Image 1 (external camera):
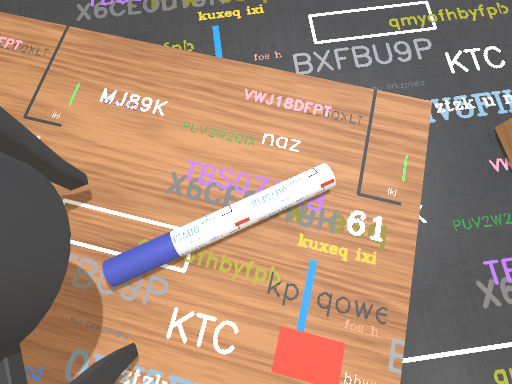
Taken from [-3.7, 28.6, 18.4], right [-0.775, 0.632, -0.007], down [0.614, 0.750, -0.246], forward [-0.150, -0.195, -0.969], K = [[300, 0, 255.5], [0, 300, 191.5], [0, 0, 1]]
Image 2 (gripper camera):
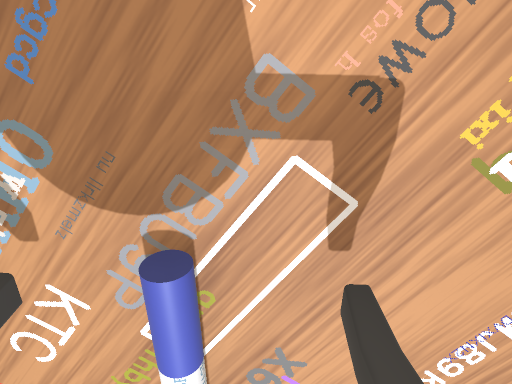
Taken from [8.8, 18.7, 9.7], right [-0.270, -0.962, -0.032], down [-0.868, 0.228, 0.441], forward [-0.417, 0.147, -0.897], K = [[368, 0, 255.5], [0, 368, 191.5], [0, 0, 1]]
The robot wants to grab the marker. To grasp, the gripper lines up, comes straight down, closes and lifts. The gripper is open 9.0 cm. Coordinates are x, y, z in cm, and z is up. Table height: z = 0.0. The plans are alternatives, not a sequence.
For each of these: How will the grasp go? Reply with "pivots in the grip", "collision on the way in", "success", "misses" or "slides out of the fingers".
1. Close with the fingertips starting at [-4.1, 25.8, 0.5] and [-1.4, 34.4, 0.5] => collision on the way in
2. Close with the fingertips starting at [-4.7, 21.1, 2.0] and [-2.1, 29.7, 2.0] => misses
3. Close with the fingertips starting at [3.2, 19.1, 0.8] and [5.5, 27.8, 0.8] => misses
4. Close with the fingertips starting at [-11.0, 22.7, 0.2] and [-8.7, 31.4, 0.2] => success
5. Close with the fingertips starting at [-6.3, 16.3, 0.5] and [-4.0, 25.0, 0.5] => collision on the way in
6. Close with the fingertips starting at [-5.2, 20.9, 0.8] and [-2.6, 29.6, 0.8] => success
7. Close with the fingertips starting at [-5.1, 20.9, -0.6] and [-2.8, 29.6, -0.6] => collision on the way in
